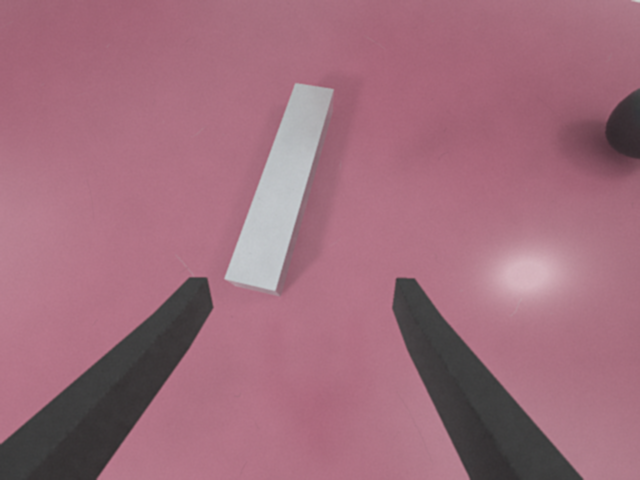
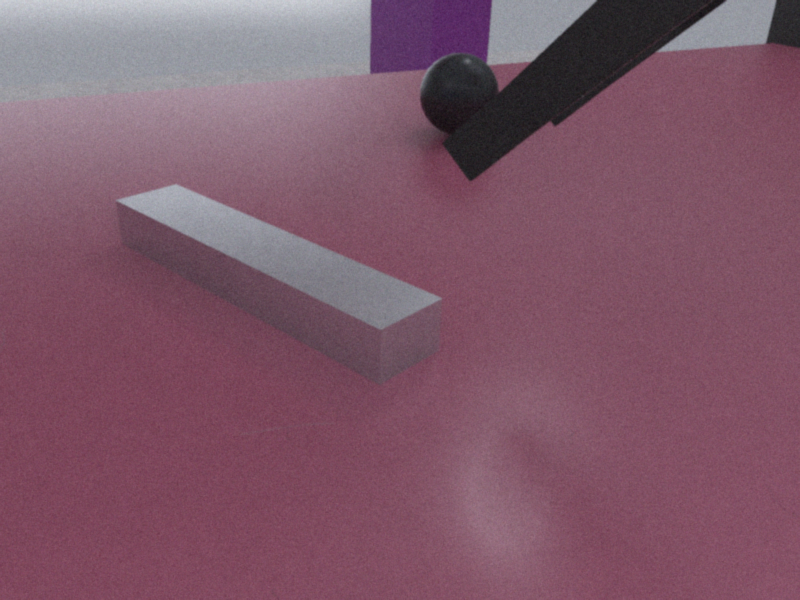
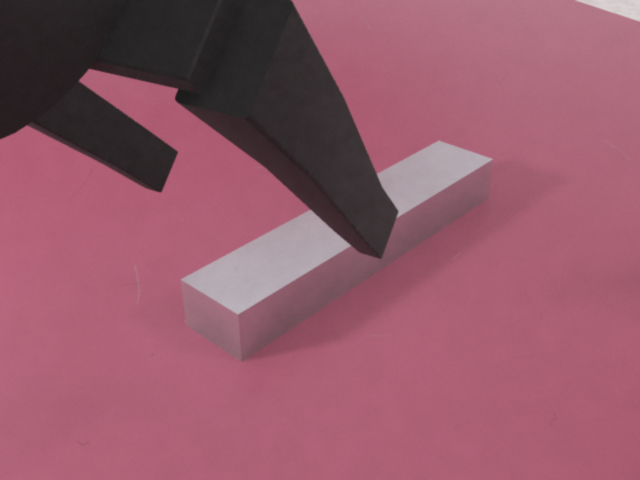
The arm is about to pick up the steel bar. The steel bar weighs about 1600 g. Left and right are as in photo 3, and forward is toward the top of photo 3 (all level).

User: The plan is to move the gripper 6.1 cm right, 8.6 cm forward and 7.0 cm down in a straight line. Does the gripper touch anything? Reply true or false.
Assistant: true
